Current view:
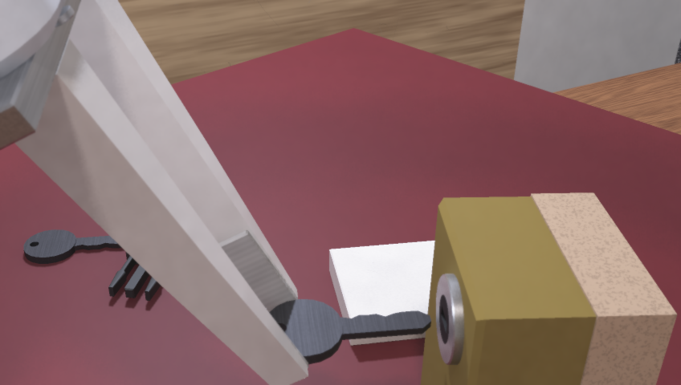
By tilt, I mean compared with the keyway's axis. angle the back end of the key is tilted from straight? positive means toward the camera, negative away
+3.3°

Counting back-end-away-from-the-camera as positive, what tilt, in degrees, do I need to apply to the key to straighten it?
3.3 degrees

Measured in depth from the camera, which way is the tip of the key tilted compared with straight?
Away from the camera

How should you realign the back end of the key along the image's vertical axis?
Tilt it up

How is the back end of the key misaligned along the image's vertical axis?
Tilted down

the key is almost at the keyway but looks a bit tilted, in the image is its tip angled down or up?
its tip is angled up.

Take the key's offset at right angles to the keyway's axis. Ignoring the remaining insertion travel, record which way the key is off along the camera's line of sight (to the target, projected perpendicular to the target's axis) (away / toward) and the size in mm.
Away, 17.6 mm
